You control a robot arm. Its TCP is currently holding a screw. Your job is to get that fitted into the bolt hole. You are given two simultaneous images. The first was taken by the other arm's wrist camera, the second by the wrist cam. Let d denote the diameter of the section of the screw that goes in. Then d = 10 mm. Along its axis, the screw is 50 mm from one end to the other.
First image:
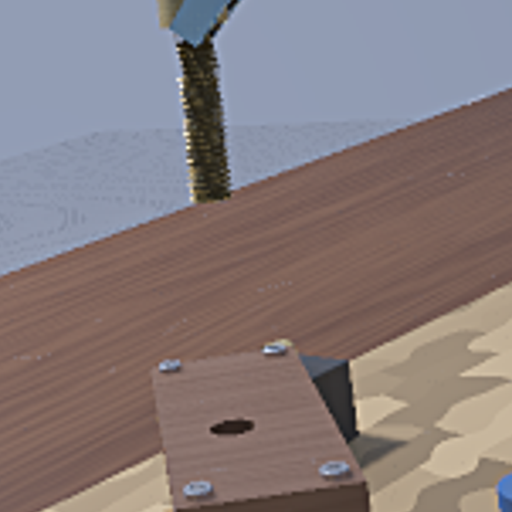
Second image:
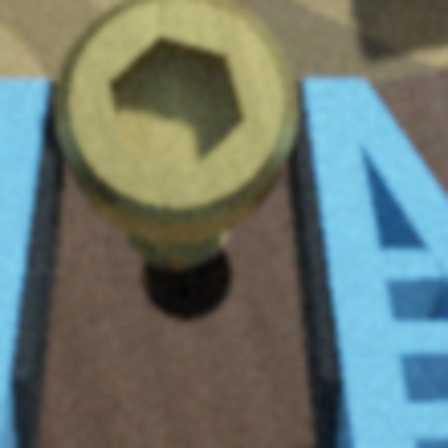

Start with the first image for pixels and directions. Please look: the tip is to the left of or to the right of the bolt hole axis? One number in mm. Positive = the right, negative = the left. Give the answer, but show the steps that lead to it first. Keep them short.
Tip at [211, 199], bolt hole at [232, 427]
Gap along the axis ≈ 54.4 mm
Pushed straight in, it lands at [245, 426]
Its miss has a component of 13.1 px to the right
Scale that way ≈ 4.31 px/mm
Offset = 13.1 / 4.31 = 3.0 mm
Answer: +3.0
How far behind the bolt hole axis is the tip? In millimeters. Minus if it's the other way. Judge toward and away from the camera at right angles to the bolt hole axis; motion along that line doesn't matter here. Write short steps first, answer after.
Tip at [211, 199], bolt hole at [232, 427]
Gap along the axis ≈ 54.4 mm
Pushed straight in, it lands at [245, 426]
Its miss has a component of 0.2 px toward the viewer
Scale that way ≈ 1.46 px/mm
Offset = 0.2 / 1.46 = 0.1 mm
Answer: -0.1
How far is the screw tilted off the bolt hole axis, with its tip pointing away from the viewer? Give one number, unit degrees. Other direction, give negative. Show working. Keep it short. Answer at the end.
If it were straight, the screw would be seen about 79° from end-on
It's seen about 81° from end-on
Its upper end leans 81 - 79 = 2° away from the viewer, so its tip points toward the viewer
Answer: -2
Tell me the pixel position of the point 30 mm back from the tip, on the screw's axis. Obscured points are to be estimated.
[198, 68]
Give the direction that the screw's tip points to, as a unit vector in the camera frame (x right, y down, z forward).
[0.12, 0.98, 0.15]
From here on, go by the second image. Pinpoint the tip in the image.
[176, 214]
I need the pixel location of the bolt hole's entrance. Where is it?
[186, 275]
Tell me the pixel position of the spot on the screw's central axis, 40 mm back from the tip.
[176, 130]
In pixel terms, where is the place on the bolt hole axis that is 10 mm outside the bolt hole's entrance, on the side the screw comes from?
[184, 261]
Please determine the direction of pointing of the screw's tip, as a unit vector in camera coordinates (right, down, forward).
[0.00, 0.39, 0.92]
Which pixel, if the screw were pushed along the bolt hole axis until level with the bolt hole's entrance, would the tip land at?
[190, 301]
